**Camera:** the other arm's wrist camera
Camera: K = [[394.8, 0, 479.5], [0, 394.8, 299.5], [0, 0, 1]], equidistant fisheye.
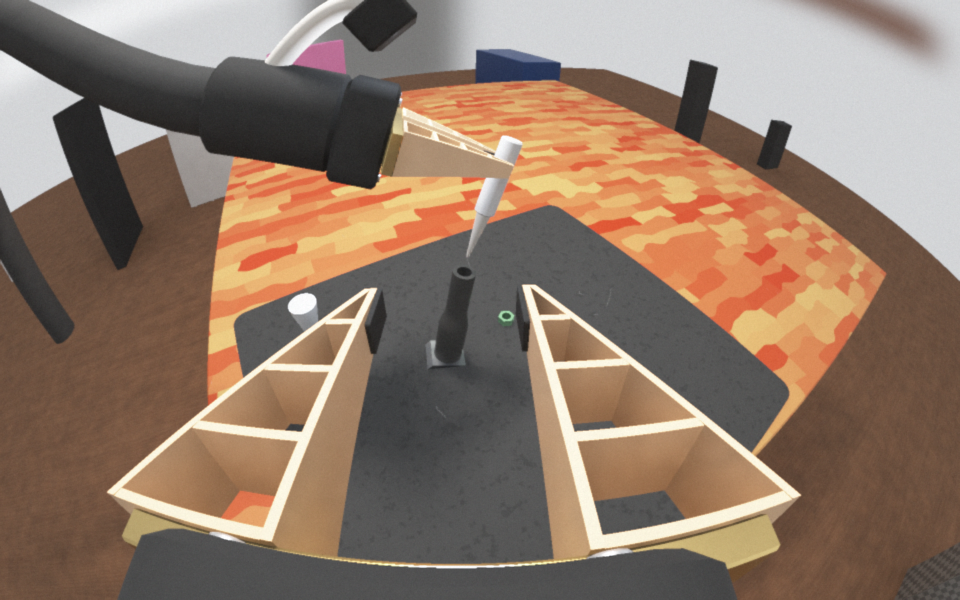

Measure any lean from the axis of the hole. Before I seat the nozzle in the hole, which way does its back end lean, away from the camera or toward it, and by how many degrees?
Away from the camera, by 9 degrees.
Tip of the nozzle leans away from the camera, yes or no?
No
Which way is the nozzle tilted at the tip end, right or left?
Left
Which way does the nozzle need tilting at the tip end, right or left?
Right
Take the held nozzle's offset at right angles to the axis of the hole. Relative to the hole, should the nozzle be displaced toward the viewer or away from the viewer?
Toward the viewer
